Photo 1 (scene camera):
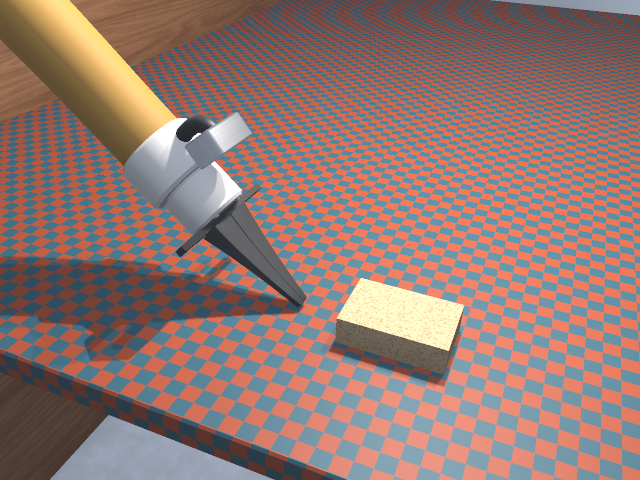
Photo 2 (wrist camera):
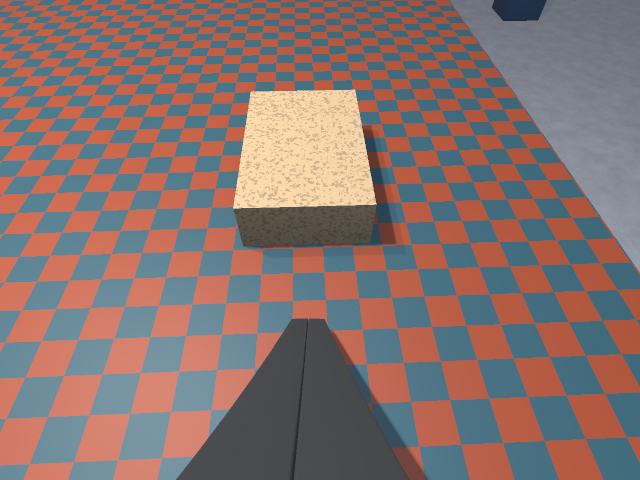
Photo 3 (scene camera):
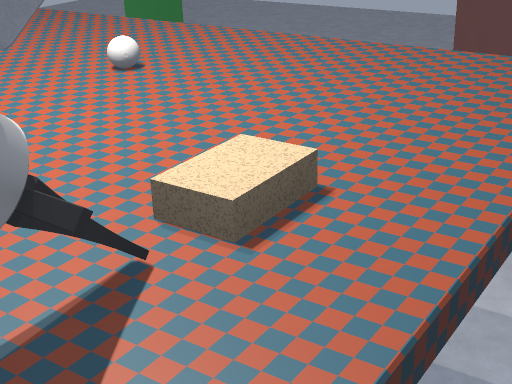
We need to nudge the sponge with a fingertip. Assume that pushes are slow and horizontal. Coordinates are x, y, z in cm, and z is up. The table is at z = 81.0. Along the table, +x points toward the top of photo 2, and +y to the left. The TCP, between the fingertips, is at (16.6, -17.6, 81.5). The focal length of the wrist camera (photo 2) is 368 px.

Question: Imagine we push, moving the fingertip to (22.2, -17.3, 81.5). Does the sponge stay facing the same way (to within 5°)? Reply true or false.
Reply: true

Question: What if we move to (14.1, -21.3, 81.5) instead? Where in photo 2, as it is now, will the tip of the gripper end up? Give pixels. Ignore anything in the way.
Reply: (410, 387)

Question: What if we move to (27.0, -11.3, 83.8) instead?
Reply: (191, 120)
